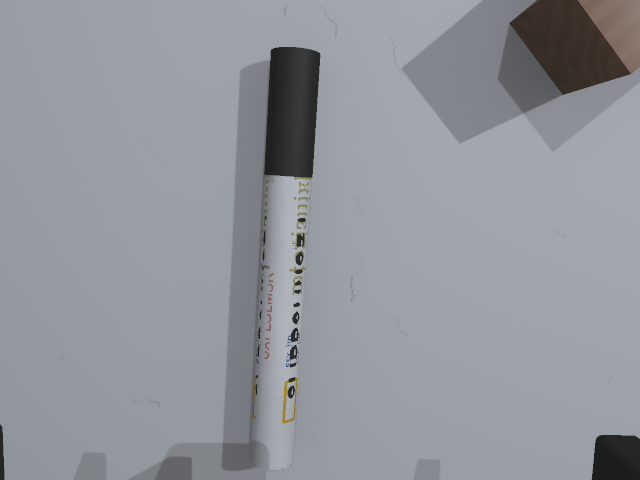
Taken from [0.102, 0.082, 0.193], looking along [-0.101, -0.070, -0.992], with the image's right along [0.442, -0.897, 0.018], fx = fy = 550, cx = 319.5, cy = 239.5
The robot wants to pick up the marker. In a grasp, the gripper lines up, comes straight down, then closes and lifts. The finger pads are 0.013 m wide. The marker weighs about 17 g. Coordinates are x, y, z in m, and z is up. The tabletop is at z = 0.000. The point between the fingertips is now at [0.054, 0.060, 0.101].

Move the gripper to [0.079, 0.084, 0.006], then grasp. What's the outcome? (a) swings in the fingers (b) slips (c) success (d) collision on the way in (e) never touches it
c

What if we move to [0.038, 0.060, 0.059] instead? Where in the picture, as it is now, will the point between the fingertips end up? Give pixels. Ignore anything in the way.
[276, 436]

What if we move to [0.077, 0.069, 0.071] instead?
[311, 295]

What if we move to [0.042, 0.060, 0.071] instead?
[281, 445]

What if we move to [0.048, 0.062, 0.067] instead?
[283, 408]
